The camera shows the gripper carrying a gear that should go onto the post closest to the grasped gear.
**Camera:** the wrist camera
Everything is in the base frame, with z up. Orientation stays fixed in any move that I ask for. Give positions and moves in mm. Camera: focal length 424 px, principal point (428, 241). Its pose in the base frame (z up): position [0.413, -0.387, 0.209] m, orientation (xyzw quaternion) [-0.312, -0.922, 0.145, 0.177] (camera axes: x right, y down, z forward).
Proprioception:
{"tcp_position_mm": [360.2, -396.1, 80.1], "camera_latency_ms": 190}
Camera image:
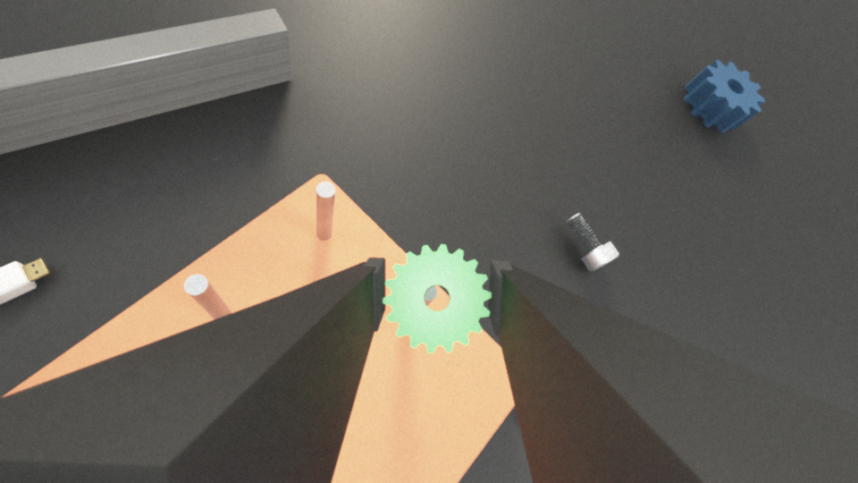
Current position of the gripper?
[360.2, -396.1, 80.1]
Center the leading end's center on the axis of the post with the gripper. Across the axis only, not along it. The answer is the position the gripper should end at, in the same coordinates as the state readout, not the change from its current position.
[356.8, -400.5, 80.1]
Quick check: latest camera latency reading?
190 ms
